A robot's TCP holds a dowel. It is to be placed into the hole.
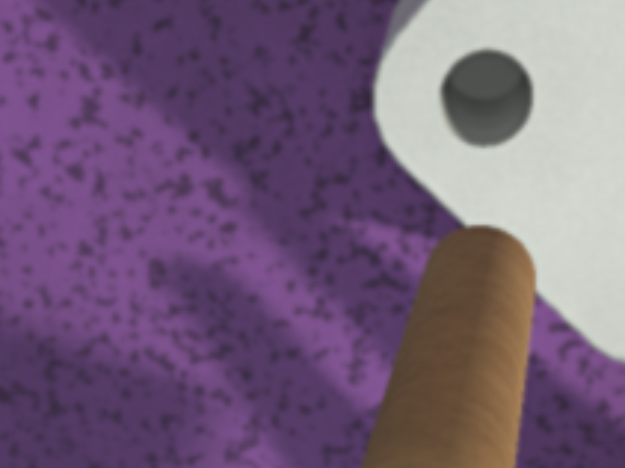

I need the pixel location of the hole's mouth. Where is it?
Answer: (486,99)

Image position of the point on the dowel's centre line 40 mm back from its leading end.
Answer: (441,454)

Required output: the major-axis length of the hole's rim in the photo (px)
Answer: 99 px

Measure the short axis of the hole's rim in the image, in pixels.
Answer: 93 px

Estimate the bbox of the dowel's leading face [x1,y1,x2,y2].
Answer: [423, 225, 535, 332]

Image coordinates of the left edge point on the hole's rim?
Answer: (438,101)

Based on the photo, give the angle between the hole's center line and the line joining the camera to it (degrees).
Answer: 14 deg

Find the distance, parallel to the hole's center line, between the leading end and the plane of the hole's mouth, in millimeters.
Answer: Hard to tell when looking along the axis: about 33 to 53 mm. A look from the side would settle it.

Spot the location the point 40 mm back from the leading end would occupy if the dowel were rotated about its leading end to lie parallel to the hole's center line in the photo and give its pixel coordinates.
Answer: (478,458)

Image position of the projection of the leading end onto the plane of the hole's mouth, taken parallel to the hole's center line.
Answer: (480,161)

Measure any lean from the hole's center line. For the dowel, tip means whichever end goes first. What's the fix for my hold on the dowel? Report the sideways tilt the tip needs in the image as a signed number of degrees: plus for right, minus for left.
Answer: -5°

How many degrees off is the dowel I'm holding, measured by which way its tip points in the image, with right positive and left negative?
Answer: 5°

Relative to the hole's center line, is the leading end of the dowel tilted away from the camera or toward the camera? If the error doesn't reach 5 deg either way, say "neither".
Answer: neither

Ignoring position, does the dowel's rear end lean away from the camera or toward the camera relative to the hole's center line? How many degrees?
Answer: toward, 1 deg

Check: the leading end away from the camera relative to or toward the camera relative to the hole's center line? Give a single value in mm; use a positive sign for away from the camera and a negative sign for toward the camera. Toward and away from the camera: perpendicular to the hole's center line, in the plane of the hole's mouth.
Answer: +8.3
